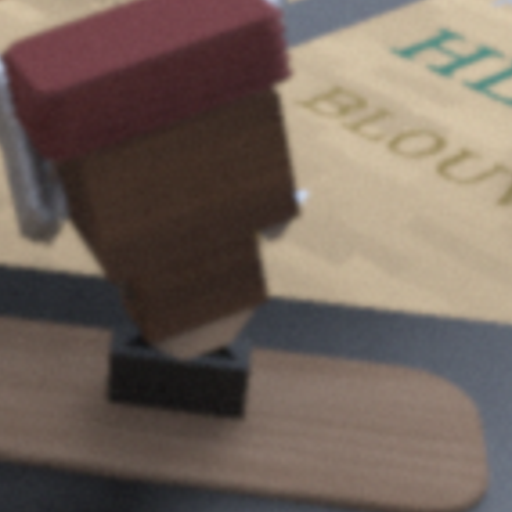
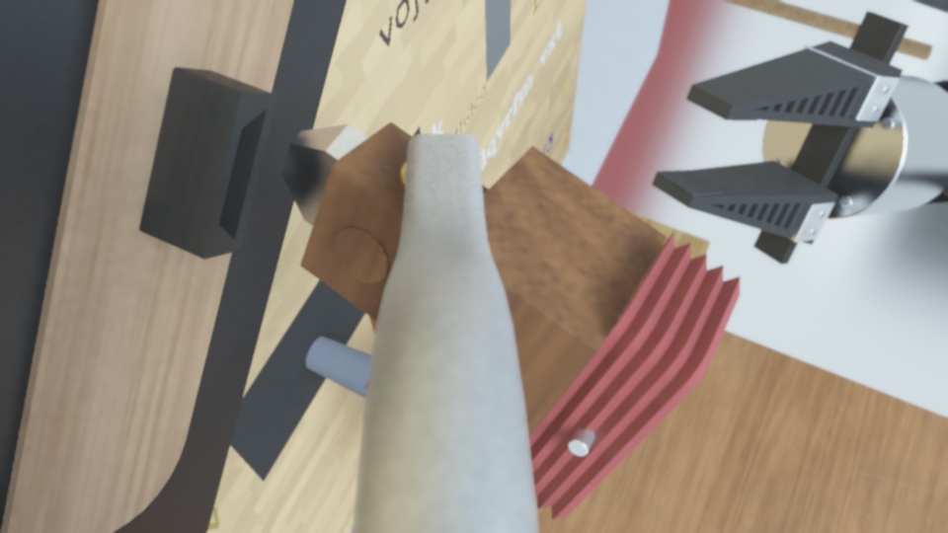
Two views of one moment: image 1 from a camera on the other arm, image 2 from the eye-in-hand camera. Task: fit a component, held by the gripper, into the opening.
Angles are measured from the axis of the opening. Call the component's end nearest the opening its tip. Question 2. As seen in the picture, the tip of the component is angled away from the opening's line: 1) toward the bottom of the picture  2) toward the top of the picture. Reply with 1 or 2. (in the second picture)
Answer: 2

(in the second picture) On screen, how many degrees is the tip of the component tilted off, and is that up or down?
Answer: 13°, up

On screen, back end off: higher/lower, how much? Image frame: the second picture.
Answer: Lower, 13°

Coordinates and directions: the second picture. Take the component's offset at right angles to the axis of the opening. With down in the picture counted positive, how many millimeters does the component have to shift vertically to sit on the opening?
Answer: 5 mm

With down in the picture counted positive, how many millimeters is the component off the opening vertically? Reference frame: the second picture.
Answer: -5 mm

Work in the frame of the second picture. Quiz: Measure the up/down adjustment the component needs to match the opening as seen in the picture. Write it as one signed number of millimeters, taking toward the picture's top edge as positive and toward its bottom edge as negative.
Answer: -5 mm

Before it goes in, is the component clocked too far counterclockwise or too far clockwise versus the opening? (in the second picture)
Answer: counterclockwise

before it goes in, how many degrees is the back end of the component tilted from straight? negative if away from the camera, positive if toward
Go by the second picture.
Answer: -7°

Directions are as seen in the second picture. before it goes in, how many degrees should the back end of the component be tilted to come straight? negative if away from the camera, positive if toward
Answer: +7°

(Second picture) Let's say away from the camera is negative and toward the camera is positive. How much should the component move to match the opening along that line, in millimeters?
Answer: +4 mm
